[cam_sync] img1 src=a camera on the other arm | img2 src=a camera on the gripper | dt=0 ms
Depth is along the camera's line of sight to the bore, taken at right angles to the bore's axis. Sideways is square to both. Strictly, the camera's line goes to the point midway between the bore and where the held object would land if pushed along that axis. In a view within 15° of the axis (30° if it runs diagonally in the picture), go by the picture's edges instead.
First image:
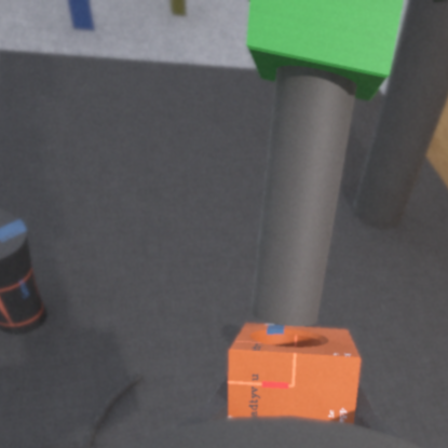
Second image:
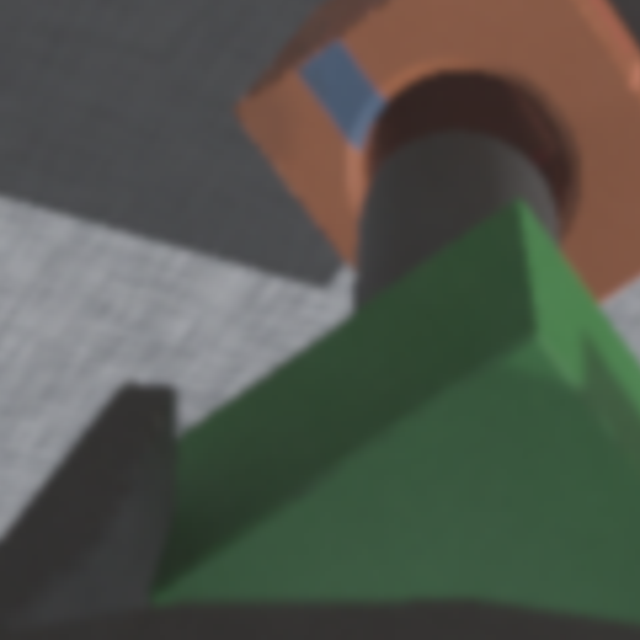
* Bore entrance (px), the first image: x=289, y=337
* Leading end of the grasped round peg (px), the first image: x=283, y=315
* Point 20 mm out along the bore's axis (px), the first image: x=292, y=276
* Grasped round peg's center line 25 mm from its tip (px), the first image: x=295, y=235
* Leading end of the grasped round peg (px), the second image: x=457, y=228
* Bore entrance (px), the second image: x=463, y=176
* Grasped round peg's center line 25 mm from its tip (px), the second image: x=461, y=306
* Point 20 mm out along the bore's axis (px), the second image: x=443, y=227
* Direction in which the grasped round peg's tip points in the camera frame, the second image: [-0.07, -0.44, 0.90]
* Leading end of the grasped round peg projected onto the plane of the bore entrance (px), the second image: x=464, y=209
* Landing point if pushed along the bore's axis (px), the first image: x=282, y=339

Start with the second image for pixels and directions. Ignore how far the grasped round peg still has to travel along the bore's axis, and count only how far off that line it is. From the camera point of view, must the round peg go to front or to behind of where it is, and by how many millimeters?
To front, 3.5 mm

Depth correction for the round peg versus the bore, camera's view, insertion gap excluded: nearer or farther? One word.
nearer

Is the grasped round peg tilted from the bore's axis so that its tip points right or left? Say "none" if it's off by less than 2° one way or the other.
Left

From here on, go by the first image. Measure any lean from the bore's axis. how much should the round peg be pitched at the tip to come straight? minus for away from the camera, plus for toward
+5°
